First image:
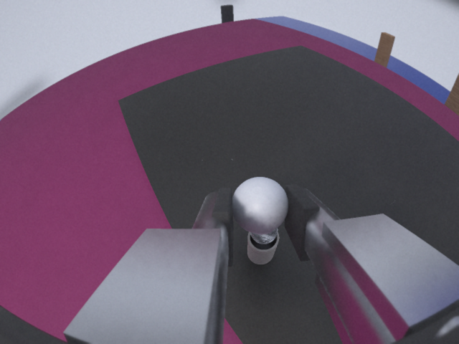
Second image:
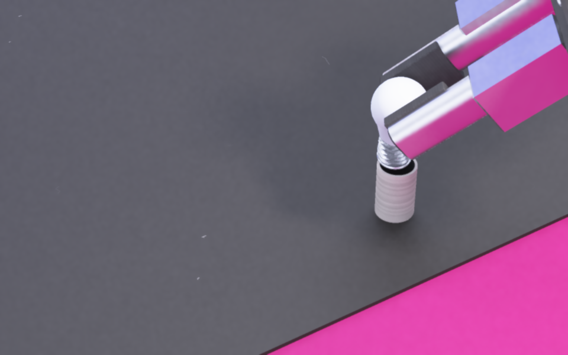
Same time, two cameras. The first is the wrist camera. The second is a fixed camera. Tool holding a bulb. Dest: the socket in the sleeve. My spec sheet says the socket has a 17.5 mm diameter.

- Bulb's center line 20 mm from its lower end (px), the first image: (262, 218)
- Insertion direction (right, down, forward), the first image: [0.04, 0.64, 0.76]
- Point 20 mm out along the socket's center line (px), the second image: (399, 131)
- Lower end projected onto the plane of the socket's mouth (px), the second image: (393, 163)
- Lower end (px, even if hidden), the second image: (393, 157)
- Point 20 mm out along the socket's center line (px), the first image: (266, 223)
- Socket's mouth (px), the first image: (263, 237)
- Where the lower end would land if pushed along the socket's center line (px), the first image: (263, 234)
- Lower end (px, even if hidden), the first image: (264, 231)
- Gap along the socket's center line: 4 mm
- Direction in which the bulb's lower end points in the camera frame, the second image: [-0.02, 0.68, 0.73]
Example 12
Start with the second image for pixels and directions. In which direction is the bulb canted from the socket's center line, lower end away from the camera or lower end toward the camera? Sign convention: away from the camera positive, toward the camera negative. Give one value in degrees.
8
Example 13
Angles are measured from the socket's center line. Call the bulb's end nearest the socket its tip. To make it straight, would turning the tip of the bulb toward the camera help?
Yes
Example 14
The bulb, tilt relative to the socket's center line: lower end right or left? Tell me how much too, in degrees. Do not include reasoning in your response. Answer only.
3 deg left
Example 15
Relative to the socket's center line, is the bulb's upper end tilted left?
No
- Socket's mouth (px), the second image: (397, 164)
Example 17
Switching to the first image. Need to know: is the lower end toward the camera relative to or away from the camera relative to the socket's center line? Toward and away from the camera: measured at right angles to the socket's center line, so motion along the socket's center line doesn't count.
Away
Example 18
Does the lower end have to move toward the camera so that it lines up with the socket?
Yes
